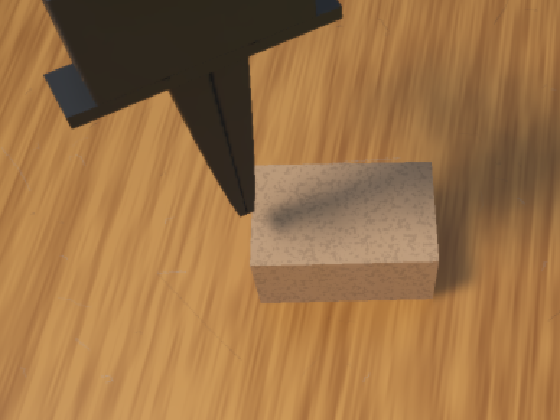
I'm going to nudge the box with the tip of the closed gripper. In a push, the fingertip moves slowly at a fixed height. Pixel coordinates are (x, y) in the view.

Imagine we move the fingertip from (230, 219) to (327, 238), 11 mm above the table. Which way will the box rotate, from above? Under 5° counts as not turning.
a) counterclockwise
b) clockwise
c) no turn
c
